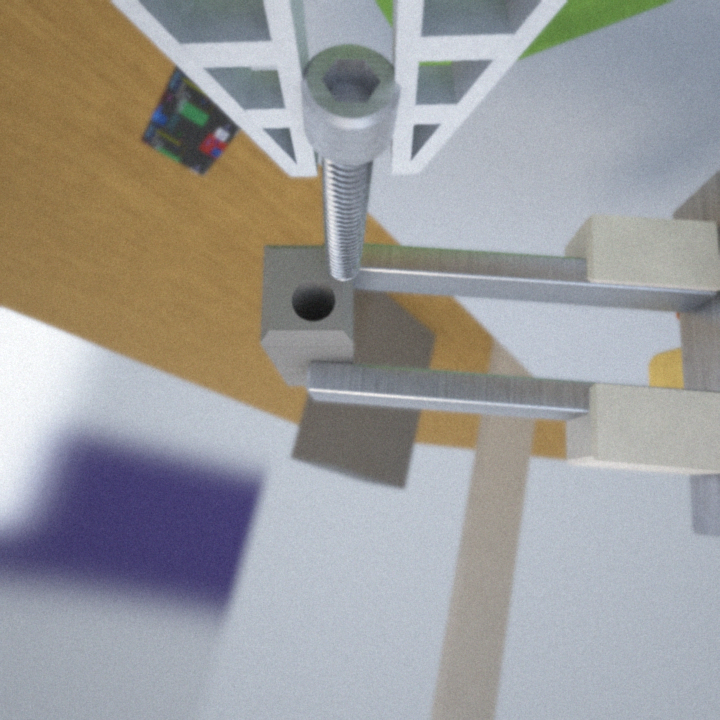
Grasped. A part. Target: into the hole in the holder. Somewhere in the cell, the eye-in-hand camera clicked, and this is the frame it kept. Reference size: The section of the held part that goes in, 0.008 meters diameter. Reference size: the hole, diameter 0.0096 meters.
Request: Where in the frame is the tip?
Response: [342, 265]

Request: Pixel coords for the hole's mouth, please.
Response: [313, 300]

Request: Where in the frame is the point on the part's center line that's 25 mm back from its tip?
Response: [345, 202]

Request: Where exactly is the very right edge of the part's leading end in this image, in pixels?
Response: [359, 263]

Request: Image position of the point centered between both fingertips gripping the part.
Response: [354, 162]

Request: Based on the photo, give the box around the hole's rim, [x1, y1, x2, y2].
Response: [291, 280, 335, 321]

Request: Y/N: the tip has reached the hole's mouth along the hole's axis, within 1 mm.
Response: yes

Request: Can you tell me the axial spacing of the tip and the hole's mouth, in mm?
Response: 0.3 mm

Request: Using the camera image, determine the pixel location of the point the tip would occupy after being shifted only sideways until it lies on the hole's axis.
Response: [313, 300]

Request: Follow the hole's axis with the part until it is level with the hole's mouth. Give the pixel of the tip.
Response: [342, 265]

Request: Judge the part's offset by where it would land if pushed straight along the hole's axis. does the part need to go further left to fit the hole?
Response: yes

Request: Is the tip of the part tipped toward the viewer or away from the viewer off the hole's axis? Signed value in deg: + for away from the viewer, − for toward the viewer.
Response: 1

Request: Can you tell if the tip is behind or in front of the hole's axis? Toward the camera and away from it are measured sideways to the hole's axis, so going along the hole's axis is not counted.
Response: behind
